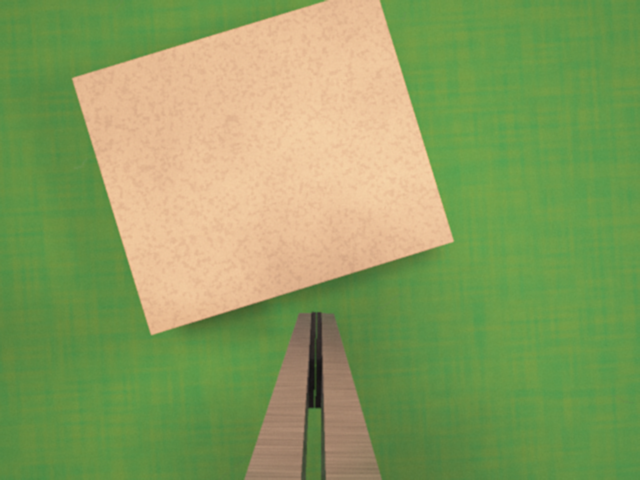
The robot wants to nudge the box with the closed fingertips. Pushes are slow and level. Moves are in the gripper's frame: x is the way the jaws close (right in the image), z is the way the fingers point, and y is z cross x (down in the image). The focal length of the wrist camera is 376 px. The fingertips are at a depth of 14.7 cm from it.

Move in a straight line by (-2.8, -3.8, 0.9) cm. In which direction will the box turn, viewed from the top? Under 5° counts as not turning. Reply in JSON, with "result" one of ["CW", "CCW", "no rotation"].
{"result": "CW"}
